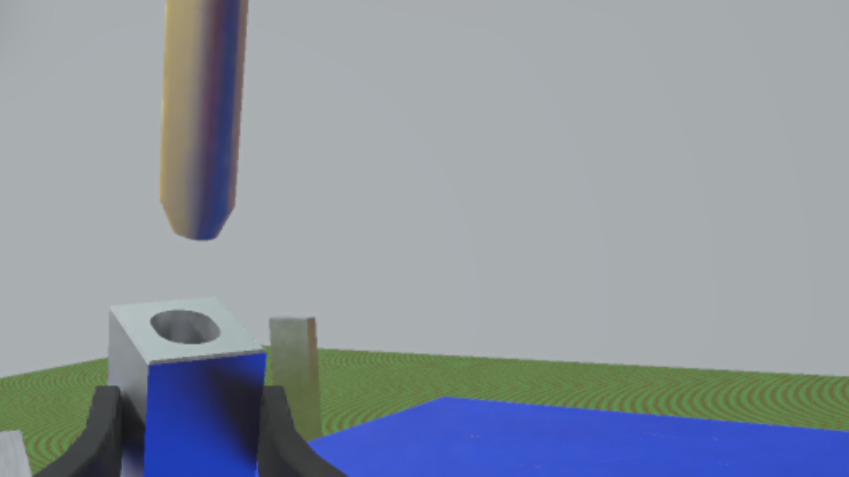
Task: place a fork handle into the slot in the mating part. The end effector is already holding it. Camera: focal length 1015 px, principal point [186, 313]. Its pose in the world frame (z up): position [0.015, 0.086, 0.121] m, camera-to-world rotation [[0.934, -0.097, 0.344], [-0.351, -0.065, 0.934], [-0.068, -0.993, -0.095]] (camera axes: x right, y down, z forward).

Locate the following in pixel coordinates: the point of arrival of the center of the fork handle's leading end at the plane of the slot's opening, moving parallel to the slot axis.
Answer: [187, 371]
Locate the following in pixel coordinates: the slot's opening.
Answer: [185, 326]
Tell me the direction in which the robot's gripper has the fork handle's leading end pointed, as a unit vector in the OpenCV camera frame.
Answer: [-0.04, 0.91, 0.40]
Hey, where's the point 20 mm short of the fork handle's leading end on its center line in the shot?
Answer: [203, 62]
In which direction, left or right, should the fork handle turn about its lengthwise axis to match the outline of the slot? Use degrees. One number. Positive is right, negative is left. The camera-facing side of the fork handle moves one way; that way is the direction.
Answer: -26
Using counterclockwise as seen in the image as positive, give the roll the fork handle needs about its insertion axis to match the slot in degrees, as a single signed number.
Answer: -26
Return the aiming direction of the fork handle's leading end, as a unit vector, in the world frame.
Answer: [0.01, 0.33, -0.94]
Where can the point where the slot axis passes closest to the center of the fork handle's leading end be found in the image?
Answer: [192, 198]
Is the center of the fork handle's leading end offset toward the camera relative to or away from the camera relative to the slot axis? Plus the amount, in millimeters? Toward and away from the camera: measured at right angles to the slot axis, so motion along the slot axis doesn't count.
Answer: Toward, 13.8 mm
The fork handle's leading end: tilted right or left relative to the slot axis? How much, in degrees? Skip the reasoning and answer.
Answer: Right, 1°
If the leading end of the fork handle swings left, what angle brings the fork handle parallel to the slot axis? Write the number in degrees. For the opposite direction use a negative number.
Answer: 1
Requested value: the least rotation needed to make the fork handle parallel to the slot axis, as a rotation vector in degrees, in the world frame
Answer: [0, 1, 0]
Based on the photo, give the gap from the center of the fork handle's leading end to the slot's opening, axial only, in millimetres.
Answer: 18.5 mm
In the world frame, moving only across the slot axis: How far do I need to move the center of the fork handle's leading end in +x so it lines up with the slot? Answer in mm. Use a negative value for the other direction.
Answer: 4.7
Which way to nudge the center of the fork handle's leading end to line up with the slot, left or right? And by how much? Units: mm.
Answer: Left, 0.6 mm
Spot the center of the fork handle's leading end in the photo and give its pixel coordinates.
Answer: [195, 232]
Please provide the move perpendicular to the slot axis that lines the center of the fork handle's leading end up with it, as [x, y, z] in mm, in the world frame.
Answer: [4.7, 12.3, 4.3]
